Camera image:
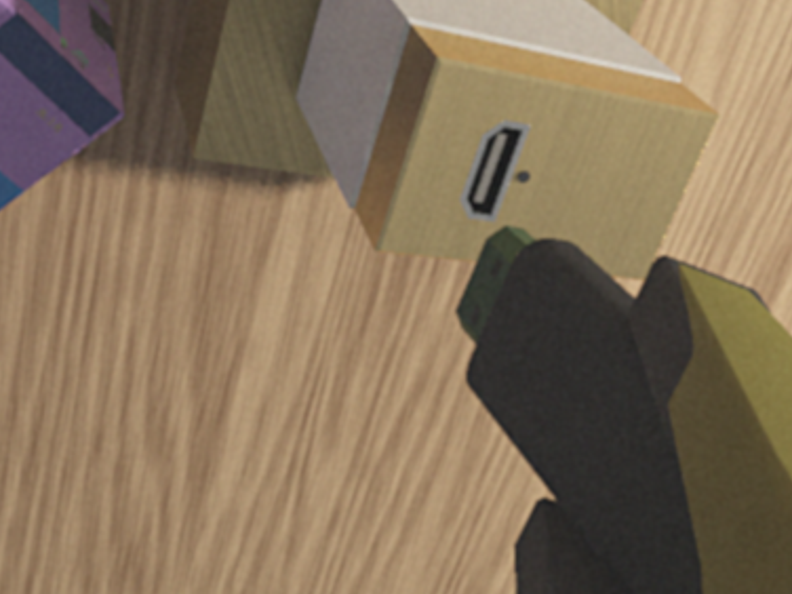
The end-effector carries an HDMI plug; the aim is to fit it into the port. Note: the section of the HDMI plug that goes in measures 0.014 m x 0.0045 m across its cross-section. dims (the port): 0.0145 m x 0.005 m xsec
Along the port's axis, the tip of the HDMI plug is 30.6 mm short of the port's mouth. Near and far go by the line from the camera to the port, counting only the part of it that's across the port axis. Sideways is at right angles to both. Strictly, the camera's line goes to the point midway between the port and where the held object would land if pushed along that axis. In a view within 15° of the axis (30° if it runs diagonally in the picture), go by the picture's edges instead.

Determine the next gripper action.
Swing the HDMI plug's rear end 7° left, pivoting on its tip. Turn it 6° counterclockwise, as seen from its rear end. Move the HDMI plug 8.6 mm right and 9.5 mm away from the camera. Then push it straight in.
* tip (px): [484, 276]
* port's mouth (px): [491, 171]
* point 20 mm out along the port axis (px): [544, 241]
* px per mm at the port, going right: 6.8
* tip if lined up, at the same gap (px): [576, 285]
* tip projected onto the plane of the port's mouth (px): [411, 159]
